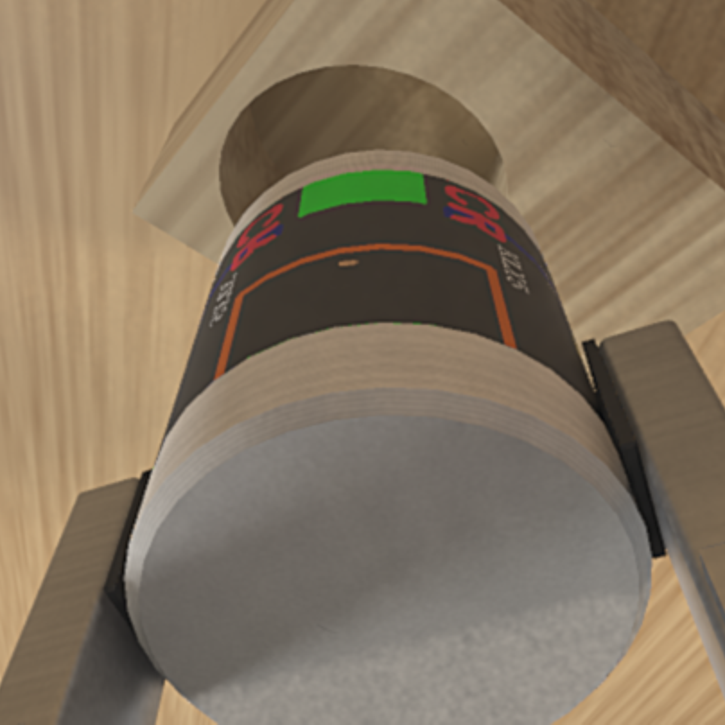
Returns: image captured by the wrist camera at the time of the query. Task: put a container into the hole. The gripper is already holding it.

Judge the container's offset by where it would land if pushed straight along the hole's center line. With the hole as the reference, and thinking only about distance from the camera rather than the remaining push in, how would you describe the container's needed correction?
Further from the camera
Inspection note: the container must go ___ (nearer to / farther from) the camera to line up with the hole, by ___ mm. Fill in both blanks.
Farther from, 2.4 mm
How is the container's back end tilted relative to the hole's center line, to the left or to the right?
right
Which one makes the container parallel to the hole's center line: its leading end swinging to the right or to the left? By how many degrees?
right, 4°
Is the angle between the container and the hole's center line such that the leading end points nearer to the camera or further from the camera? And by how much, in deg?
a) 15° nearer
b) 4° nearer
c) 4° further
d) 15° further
d
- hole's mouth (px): [362, 195]
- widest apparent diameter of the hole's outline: 291 px
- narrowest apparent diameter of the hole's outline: 232 px
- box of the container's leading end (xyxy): [227, 157, 535, 426]
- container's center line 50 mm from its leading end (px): [387, 482]
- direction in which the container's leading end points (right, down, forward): [-0.02, -0.49, 0.87]
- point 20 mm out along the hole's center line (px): [351, 256]
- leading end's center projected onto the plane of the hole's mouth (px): [397, 192]
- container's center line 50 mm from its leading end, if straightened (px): [350, 538]
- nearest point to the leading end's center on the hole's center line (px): [342, 306]
